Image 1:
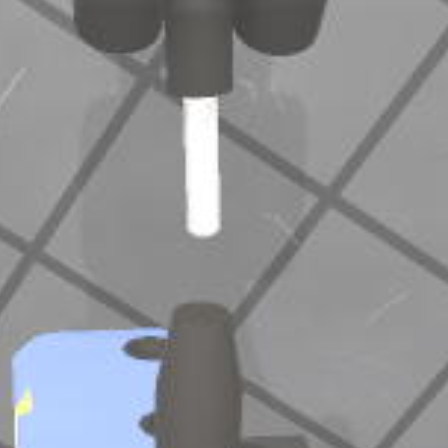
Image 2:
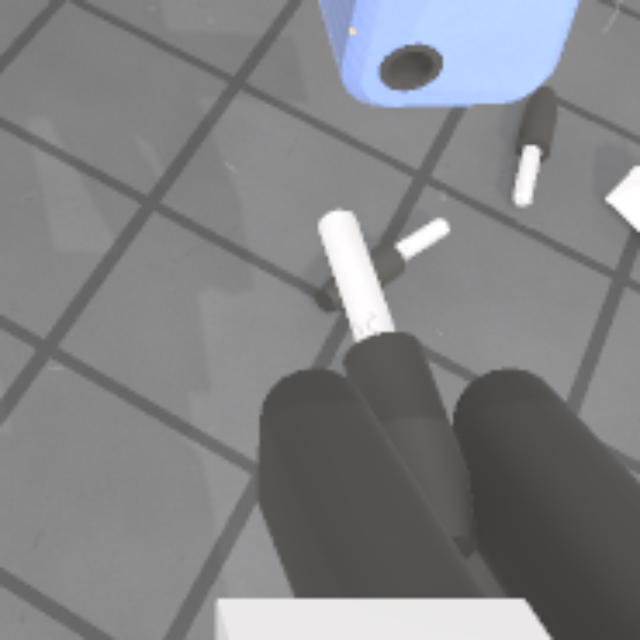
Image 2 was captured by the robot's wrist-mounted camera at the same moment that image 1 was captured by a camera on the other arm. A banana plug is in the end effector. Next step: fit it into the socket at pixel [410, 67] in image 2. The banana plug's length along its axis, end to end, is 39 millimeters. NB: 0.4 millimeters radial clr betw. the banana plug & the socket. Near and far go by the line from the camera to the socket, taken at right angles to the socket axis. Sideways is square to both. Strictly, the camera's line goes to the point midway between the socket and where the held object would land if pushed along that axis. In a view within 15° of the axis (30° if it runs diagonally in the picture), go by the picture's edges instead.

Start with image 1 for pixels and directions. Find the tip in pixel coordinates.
(203, 233)
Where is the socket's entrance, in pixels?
(151, 348)
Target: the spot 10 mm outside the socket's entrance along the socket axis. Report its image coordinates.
(152, 270)
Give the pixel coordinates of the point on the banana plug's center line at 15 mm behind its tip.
(200, 114)
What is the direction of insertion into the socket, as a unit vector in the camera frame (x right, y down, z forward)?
[0.00, 0.88, 0.48]
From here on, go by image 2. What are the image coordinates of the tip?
(335, 218)
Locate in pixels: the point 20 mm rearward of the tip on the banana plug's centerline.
(388, 372)
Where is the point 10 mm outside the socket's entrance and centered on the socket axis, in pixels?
(433, 135)
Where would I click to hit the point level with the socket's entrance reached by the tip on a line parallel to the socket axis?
(318, 153)
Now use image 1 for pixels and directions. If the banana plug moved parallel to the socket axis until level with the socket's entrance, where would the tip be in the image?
(201, 303)
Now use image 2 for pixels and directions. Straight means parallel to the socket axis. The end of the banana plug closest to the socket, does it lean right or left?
It leans left.
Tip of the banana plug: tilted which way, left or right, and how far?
3° to the left
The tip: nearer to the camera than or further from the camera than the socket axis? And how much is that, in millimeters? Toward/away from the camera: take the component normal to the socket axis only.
9 mm further
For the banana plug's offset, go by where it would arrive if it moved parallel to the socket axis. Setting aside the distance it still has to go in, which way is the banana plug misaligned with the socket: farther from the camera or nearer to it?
Farther
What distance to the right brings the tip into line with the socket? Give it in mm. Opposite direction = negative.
12
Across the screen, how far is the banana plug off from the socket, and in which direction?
12 mm to the left
